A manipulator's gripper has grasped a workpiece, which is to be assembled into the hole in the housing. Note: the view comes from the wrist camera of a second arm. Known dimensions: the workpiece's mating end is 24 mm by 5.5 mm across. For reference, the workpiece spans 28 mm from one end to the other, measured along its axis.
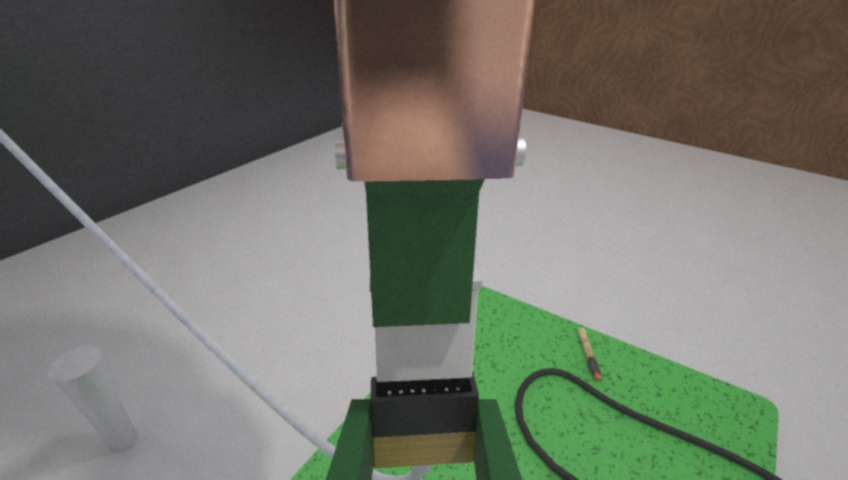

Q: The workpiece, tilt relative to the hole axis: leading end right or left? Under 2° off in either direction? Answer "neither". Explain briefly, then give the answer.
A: Leading end at (423, 372)
10 mm back along its center line: (424, 341)
If it were straight, that would be at (424, 341)
The difference has a component of 0.1 px right
At about 4.04 px/mm, that's 0.1 / 4.04 = 0.0 mm
Its back end leans asin(0.0 / 10) = 0° that way
=> neither
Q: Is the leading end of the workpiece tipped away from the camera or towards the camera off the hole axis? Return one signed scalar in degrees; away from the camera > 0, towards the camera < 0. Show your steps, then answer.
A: Leading end at (423, 372)
10 mm back along its center line: (424, 341)
If it were straight, that would be at (424, 341)
The difference has a component of 0.0 px towards the camera
At about 2.52 px/mm, that's 0.0 / 2.52 = 0.0 mm
Its back end leans asin(0.0 / 10) = 0° that way
=> 0
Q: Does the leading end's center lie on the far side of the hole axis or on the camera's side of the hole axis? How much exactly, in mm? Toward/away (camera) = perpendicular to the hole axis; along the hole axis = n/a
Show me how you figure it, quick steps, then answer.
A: Leading end at (423, 372), hole at (423, 386)
Gap along the axis ≈ 4.4 mm
Pushed straight in, it lands at (423, 386)
Its miss has a component of 0.0 px towards the camera
Scale that way ≈ 2.72 px/mm
Offset = 0.0 / 2.72 = 0.0 mm
=> 0.0 mm
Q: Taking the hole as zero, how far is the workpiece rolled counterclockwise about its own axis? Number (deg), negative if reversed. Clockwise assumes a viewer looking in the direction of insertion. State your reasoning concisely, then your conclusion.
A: Across its leading end, its midline runs from (376, 375) to (470, 370)
Matched to the hole, that would run from (376, 375) to (470, 370)
So it's rolled about 0°
=> 0
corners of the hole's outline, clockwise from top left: (376, 380), (468, 375), (473, 392), (376, 397)
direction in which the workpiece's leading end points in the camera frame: [-0.01, 0.90, 0.43]
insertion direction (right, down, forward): [-0.01, 0.90, 0.43]
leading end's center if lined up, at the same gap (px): (424, 372)
